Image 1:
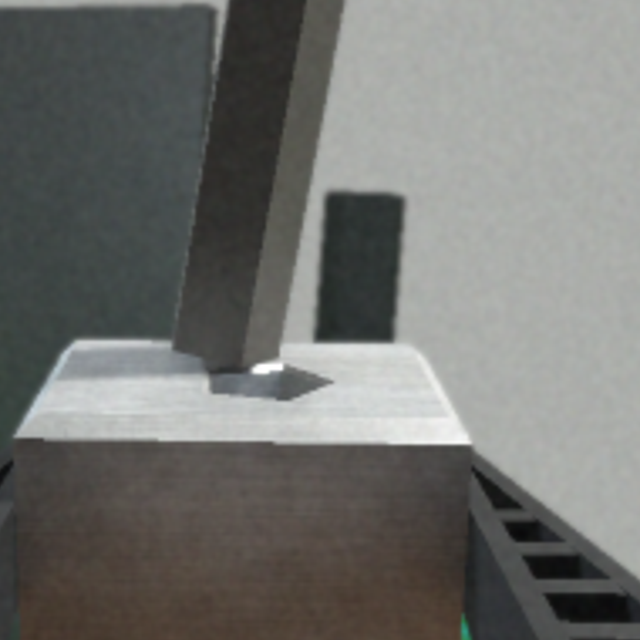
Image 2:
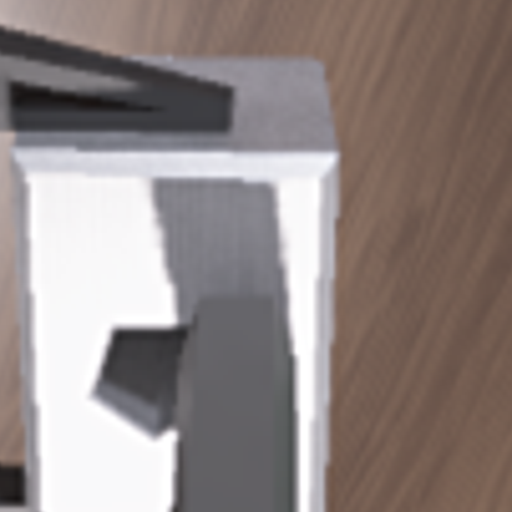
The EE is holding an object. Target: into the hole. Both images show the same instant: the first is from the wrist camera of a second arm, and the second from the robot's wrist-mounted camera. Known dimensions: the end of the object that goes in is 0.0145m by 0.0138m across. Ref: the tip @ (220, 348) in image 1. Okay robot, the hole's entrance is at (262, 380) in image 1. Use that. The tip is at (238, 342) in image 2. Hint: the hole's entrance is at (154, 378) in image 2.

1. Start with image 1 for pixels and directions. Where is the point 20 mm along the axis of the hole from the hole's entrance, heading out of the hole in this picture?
(265, 215)

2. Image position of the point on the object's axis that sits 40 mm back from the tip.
(275, 30)

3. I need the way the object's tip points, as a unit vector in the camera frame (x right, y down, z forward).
[-0.17, 0.95, 0.26]

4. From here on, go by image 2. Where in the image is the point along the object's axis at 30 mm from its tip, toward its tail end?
(234, 487)

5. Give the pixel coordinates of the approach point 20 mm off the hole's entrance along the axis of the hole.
(147, 448)

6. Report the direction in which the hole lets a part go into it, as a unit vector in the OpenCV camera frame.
[-0.02, -0.52, 0.85]

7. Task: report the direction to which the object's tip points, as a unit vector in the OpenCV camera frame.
[0.00, -0.65, 0.76]

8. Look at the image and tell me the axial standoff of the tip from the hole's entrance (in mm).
1.3 mm

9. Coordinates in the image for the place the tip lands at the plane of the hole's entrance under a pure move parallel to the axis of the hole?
(238, 338)

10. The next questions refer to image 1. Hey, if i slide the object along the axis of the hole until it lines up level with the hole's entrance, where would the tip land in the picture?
(220, 358)

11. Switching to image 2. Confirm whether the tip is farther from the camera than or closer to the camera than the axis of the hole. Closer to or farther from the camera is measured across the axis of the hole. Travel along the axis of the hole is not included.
closer

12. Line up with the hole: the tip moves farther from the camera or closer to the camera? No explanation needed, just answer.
farther

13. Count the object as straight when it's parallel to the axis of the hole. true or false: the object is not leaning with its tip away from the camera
true

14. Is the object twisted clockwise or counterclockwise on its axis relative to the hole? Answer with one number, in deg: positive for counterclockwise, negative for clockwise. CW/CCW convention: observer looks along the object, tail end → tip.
3
